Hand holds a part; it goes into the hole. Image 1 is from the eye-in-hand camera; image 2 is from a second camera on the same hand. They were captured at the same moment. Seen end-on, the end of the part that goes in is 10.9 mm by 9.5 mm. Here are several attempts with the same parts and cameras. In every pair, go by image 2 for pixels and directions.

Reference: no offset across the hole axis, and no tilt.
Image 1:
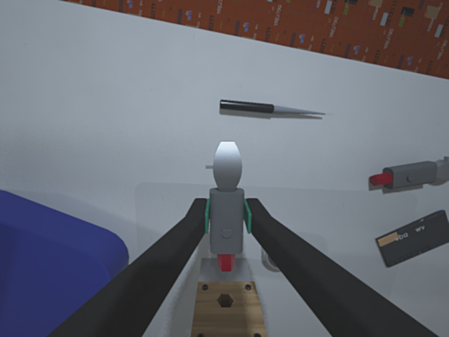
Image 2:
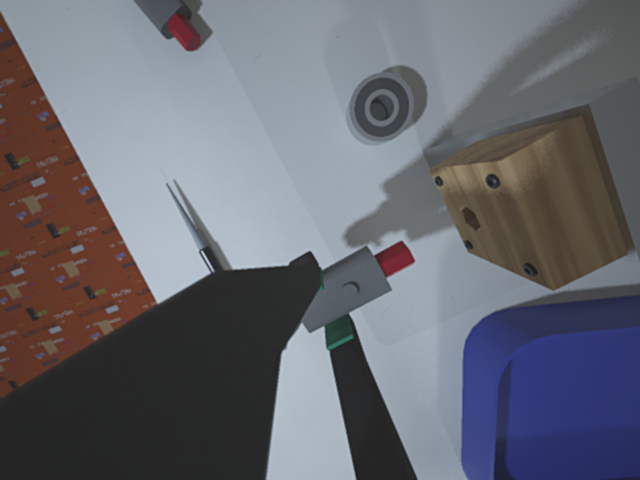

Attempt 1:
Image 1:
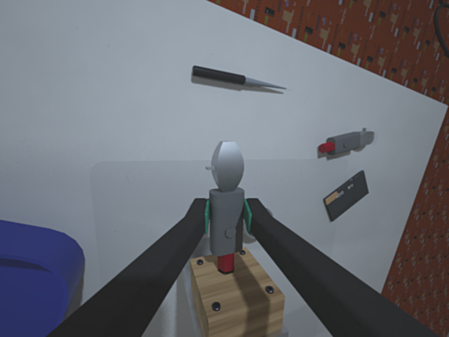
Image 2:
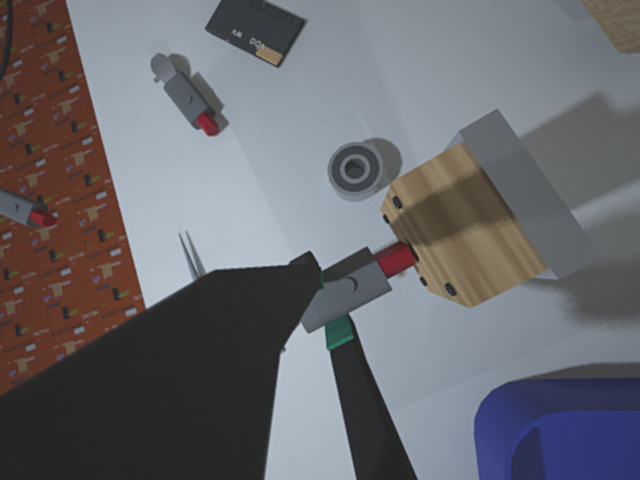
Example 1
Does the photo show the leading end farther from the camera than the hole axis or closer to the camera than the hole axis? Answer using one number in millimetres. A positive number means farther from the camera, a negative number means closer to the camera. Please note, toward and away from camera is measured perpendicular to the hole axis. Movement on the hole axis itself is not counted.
0

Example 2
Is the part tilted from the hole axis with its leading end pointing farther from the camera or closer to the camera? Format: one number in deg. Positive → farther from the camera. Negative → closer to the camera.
0

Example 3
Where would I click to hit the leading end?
(408, 252)

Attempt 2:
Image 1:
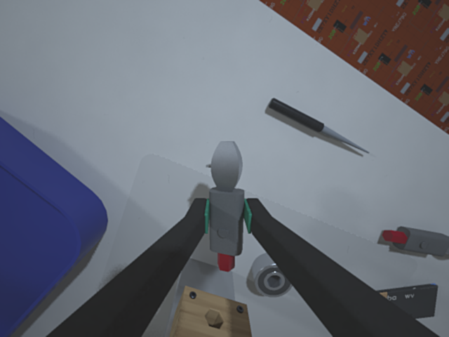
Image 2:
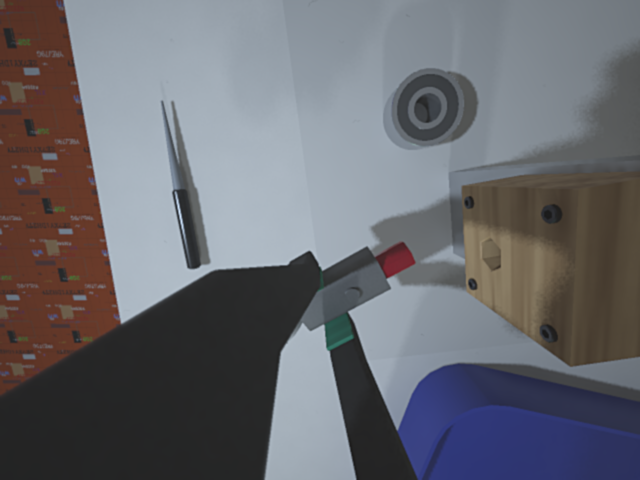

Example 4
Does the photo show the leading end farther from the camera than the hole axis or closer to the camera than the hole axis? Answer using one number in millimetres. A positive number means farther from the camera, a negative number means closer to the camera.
16

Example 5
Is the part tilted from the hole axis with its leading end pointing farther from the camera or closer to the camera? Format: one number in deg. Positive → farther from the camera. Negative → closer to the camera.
-7

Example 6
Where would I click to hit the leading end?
(408, 251)
